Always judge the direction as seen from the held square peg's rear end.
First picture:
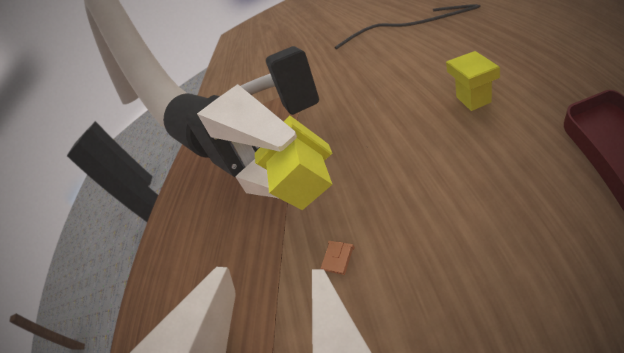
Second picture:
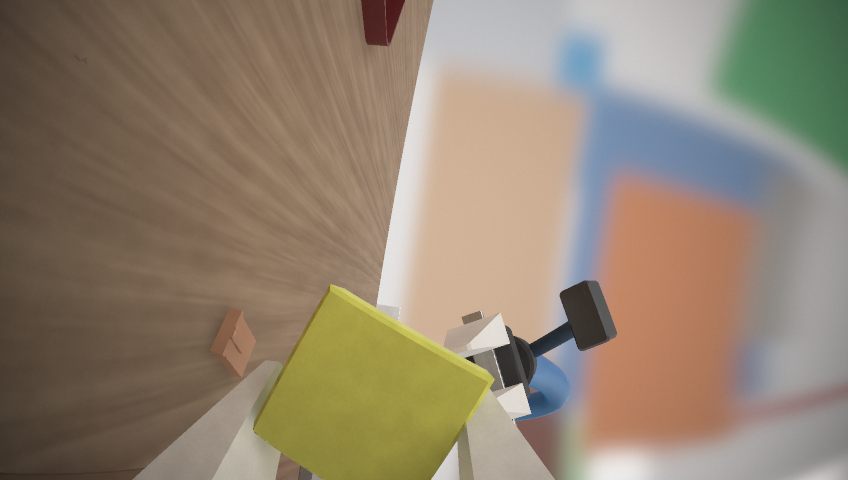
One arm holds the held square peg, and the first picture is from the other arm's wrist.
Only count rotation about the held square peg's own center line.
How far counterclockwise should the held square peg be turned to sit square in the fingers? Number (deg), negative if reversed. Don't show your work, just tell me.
30
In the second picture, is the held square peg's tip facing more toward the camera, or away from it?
away
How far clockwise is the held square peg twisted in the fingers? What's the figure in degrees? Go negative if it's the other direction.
30
